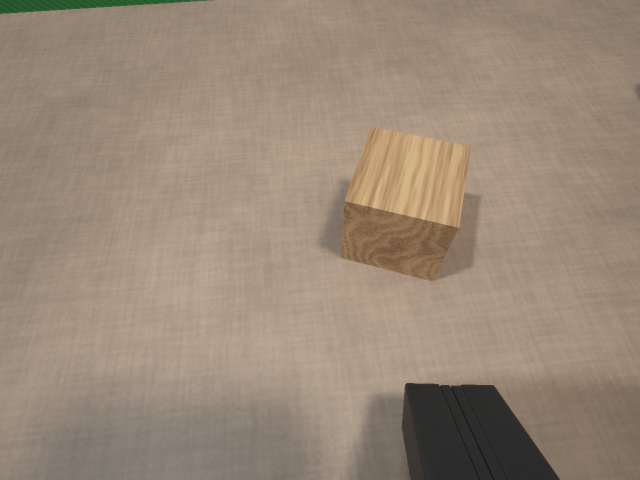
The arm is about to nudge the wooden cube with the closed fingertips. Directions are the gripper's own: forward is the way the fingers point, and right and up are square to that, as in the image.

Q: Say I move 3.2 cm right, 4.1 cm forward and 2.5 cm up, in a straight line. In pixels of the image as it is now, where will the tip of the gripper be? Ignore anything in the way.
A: (519, 258)

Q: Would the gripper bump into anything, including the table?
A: No.
